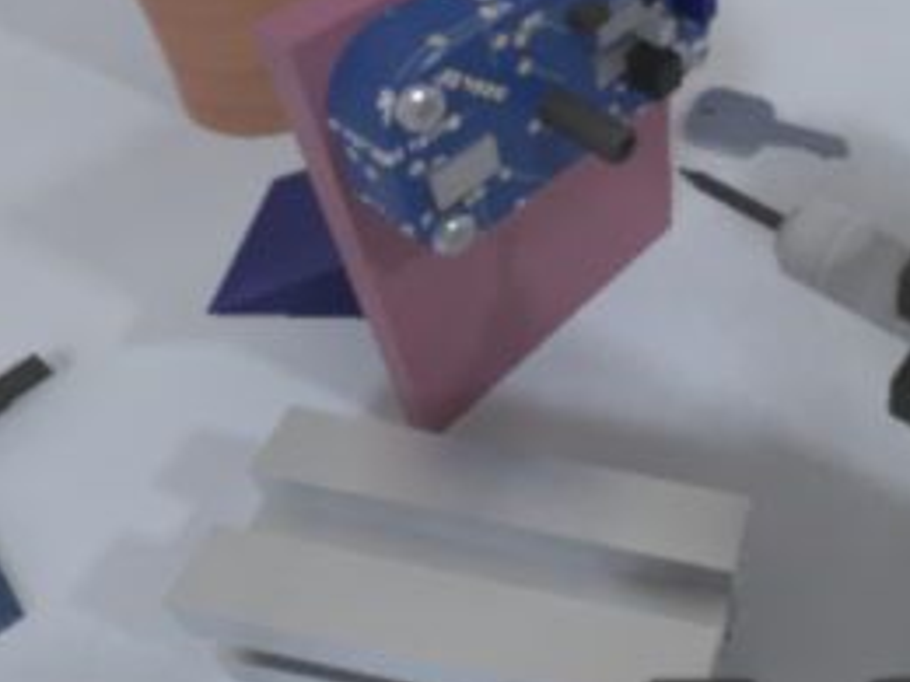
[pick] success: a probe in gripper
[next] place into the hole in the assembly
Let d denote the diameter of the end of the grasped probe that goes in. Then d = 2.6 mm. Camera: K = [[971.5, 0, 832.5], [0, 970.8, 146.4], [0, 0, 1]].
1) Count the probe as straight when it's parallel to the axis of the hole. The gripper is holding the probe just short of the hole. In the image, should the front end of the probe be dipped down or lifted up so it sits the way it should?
up
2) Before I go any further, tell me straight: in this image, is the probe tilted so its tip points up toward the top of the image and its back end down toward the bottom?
No
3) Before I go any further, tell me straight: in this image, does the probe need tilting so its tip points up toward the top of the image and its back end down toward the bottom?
Yes
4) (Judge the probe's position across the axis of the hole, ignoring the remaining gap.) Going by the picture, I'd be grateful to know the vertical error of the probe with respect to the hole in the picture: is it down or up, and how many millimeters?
Up, 1.2 mm
